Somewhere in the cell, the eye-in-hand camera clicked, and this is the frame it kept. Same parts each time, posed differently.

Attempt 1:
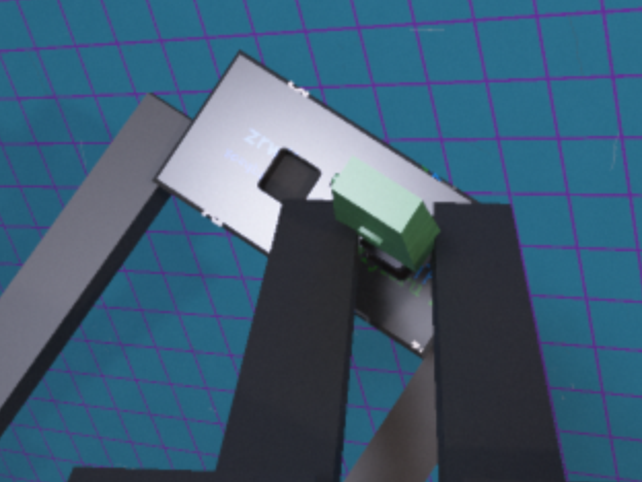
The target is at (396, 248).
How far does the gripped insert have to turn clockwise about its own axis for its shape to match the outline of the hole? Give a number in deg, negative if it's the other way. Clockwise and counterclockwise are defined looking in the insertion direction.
0

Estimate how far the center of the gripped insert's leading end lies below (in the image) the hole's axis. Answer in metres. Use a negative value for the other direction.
0.000

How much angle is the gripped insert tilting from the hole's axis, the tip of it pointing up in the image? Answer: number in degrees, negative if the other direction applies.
0
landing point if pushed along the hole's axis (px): (396, 248)
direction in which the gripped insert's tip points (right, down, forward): [0.07, 0.09, 0.99]

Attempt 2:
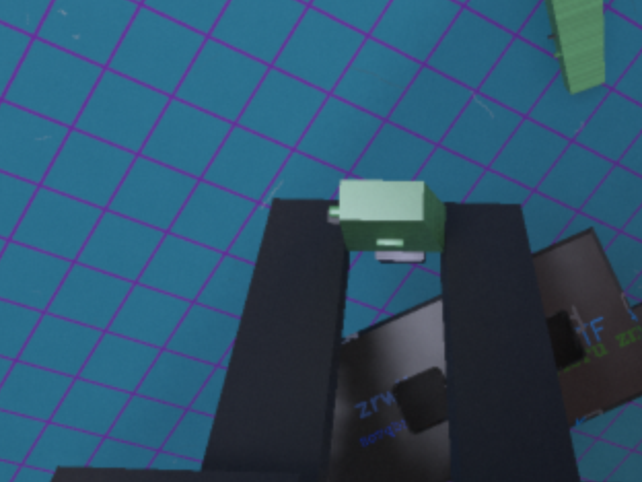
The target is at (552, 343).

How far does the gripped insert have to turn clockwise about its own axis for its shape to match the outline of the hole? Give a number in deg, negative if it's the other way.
-26

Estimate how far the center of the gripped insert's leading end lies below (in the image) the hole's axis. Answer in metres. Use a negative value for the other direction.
-0.016

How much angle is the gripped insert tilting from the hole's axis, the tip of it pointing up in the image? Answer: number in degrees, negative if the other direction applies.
+1
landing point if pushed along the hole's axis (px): (402, 241)
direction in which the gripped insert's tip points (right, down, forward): [0.09, 0.07, 0.99]

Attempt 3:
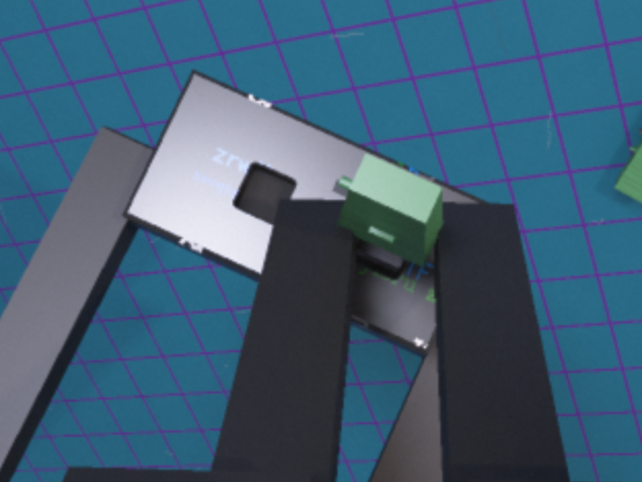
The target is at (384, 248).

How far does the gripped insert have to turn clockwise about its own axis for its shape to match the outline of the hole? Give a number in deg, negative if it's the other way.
0

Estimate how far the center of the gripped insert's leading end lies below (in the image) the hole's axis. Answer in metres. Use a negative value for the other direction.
0.000

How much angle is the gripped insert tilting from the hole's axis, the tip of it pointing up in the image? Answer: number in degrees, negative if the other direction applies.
0
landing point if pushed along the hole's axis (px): (385, 247)
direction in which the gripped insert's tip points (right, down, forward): [0.00, 0.11, 0.99]

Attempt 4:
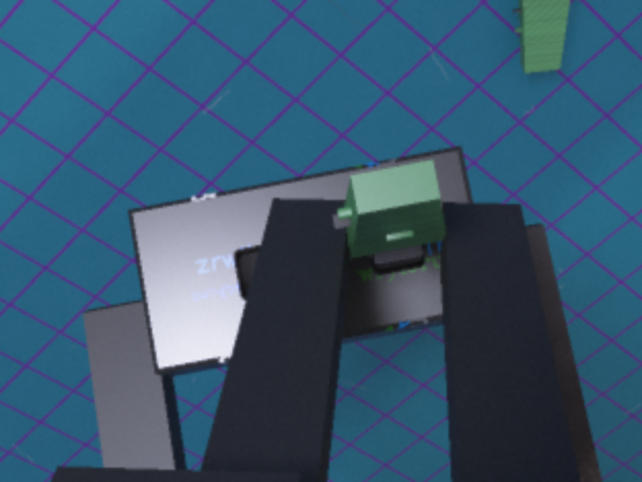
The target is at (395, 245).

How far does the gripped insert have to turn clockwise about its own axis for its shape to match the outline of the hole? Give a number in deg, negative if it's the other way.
0

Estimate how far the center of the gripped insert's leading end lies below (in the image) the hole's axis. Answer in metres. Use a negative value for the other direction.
0.000

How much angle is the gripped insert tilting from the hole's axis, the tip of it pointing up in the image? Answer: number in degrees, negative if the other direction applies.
0
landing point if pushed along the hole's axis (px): (394, 245)
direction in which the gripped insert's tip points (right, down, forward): [0.03, 0.11, 0.99]

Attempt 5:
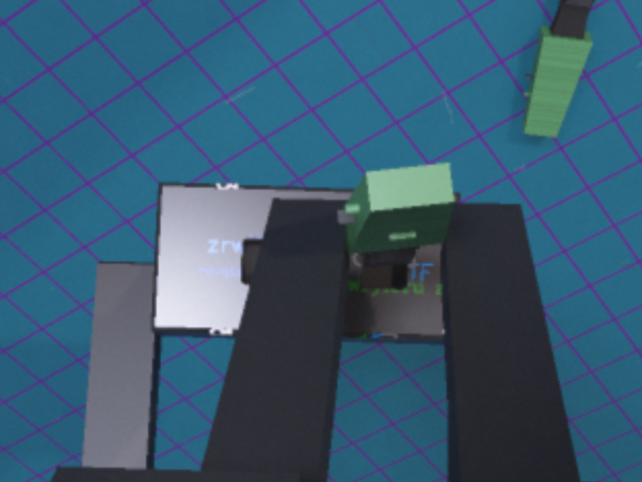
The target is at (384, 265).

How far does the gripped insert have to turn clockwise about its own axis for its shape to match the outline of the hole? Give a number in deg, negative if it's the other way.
+8

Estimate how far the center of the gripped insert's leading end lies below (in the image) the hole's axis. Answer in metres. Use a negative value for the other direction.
0.000

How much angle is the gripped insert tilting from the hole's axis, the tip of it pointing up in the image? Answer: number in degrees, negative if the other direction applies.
+1
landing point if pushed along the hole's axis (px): (377, 264)
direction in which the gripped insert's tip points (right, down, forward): [-0.03, 0.11, 0.99]

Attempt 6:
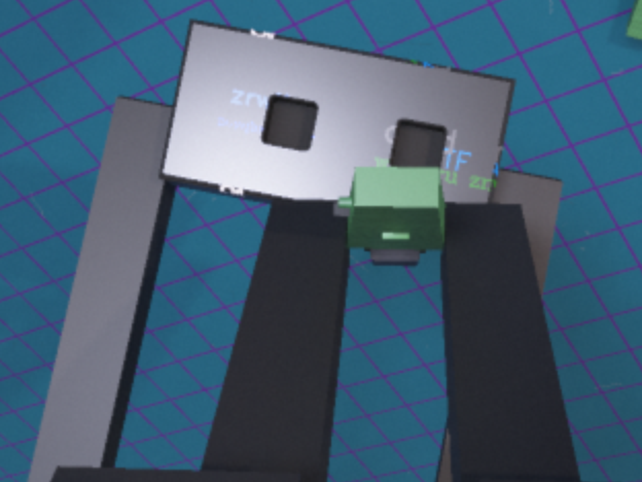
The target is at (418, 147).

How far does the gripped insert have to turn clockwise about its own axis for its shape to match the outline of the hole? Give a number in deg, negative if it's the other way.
+10

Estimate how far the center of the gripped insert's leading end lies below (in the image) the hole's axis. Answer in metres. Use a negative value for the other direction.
+0.016

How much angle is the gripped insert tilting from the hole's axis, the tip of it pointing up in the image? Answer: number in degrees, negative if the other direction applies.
-5
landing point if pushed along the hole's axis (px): (396, 245)
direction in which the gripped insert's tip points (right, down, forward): [0.03, 0.11, 0.99]

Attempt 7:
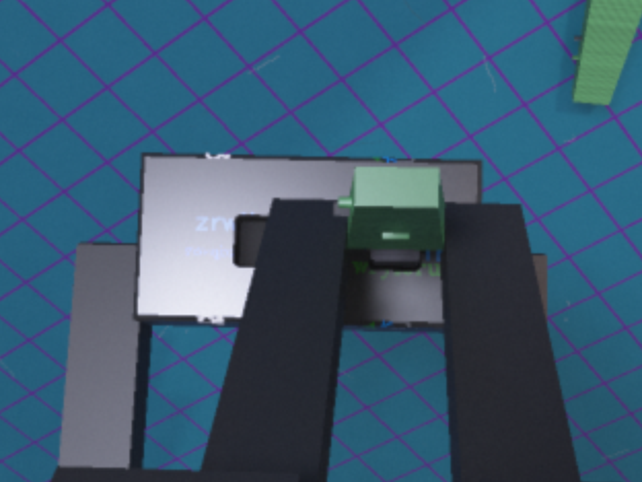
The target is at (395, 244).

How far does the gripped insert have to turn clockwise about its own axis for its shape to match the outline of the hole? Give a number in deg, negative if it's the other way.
0

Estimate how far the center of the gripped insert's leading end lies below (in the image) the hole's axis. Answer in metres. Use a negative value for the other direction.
0.000

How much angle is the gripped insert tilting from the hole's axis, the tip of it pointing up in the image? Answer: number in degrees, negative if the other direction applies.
0
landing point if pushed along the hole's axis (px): (395, 244)
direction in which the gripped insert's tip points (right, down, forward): [0.03, 0.11, 0.99]
